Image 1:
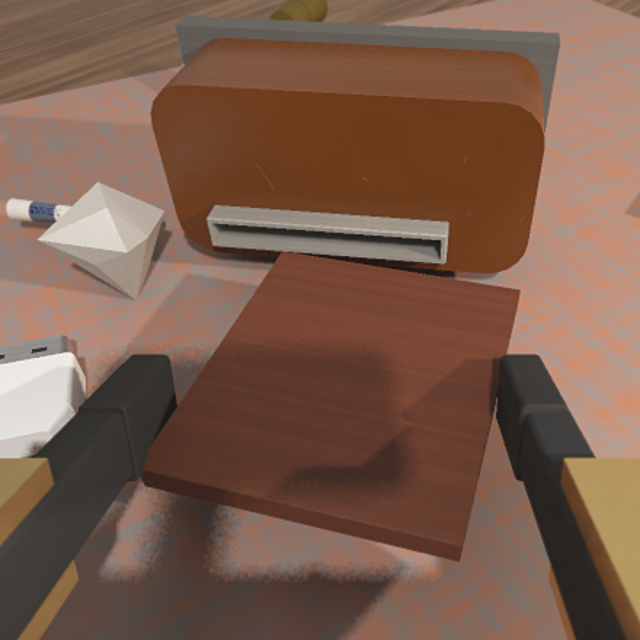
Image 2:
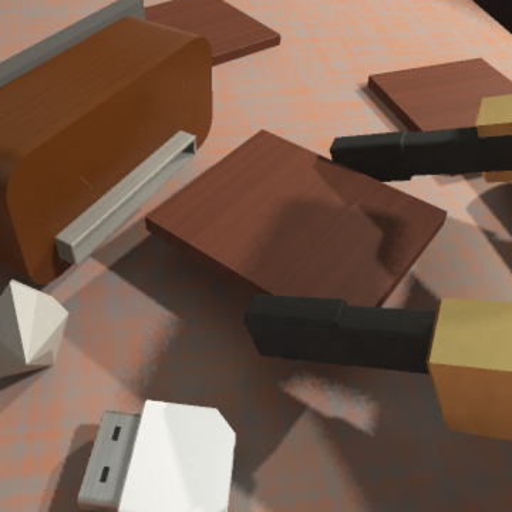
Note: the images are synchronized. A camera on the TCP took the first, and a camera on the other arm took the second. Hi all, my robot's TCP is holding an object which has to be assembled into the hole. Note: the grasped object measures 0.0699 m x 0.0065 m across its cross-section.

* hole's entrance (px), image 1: (325, 241)
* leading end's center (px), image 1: (397, 278)
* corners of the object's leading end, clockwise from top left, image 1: (282, 250), (520, 289), (517, 308), (285, 269)
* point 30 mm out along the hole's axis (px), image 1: (303, 303)
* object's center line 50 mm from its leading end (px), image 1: (342, 401)
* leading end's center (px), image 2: (208, 175)
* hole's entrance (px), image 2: (141, 194)
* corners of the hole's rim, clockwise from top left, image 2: (75, 246), (194, 140), (194, 154), (78, 260)
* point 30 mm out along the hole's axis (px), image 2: (209, 223)
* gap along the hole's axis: 14.2 mm
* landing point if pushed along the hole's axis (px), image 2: (178, 163)
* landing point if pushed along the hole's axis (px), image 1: (403, 250)

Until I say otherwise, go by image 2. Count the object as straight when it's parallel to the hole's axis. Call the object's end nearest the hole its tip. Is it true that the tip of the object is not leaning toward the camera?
Yes

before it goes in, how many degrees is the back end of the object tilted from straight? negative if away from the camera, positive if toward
+5°

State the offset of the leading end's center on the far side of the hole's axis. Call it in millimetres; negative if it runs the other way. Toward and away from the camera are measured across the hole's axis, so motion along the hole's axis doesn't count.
17.3

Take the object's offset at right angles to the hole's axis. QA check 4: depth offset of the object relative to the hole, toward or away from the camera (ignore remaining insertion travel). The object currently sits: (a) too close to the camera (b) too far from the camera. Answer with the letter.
b

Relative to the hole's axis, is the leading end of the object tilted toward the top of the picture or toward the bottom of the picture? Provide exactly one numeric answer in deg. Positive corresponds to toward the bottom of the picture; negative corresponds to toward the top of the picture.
-6

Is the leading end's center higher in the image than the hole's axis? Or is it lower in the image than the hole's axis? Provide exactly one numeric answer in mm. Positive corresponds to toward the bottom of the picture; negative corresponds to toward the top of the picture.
-16.7

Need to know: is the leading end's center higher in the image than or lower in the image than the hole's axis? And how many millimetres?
higher, 16.7 mm
